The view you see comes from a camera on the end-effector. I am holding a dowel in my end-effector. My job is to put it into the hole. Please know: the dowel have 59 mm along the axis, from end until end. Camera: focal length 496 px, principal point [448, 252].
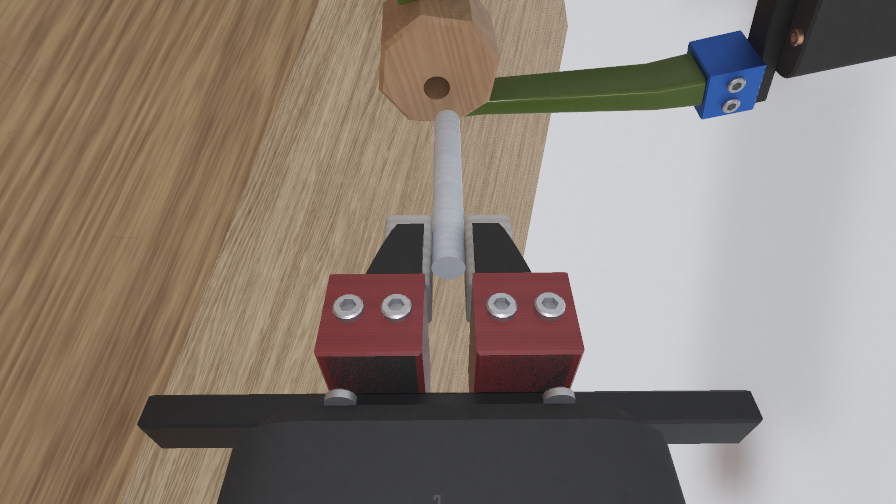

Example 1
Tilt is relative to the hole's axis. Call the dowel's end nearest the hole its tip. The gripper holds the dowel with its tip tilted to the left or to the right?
The tip is tilted to the right.

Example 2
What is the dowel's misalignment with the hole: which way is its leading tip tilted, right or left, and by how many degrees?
Right, 2 degrees

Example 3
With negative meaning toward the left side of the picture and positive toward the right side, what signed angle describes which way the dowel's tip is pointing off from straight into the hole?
+2°

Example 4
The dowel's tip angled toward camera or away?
away

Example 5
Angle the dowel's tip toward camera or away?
toward

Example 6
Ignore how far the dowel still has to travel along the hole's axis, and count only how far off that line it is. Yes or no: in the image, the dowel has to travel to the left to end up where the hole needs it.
Yes

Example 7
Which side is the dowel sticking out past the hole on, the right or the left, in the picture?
right

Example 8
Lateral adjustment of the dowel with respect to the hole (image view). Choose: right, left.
Left

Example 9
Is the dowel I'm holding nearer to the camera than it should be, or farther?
It's farther than it should be.

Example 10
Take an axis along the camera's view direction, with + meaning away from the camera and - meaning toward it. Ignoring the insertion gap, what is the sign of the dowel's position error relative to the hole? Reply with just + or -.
+

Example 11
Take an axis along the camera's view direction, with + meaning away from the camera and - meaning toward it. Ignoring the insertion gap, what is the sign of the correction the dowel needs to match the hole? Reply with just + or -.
-
